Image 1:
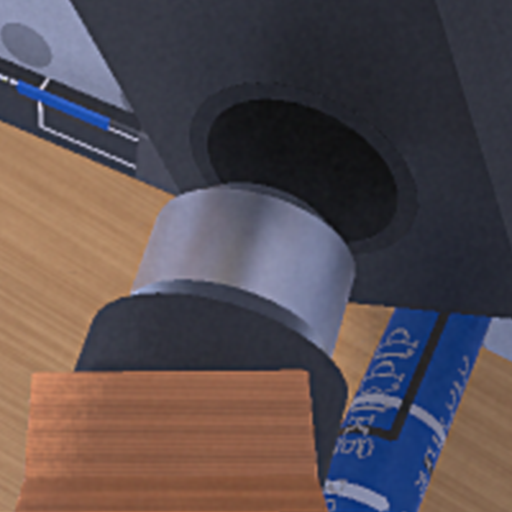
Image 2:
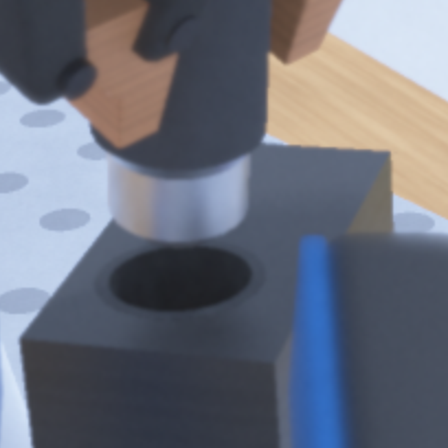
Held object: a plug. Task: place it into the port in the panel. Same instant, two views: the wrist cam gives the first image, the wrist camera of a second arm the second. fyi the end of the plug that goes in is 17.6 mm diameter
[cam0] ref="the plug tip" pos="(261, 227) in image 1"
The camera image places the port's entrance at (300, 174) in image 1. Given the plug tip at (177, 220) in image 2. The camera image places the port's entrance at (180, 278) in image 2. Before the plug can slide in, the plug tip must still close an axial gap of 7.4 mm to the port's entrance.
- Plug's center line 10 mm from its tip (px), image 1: (230, 325)
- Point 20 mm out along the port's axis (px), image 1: (209, 352)
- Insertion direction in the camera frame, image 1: [0.43, -0.81, 0.39]
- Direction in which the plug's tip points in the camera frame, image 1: [0.29, -0.87, 0.39]
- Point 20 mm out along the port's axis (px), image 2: (168, 133)
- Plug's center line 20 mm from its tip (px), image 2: (178, 81)
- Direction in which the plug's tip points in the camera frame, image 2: [0.00, 0.86, 0.51]
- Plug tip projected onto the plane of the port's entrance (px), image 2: (182, 273)
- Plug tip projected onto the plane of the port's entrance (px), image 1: (294, 164)
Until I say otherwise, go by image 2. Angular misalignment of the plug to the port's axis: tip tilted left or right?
Left
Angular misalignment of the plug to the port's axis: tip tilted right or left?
Left
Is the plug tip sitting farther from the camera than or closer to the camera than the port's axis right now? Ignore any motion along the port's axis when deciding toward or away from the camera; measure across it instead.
Farther
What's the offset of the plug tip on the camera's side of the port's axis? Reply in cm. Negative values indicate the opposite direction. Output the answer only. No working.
-0.13
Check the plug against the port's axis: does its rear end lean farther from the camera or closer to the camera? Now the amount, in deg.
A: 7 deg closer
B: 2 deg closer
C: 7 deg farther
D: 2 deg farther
A
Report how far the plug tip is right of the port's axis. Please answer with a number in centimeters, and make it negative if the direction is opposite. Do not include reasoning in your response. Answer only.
0.03
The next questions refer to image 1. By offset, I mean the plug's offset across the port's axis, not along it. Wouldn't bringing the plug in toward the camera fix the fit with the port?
No
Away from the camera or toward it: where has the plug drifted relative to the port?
Toward it
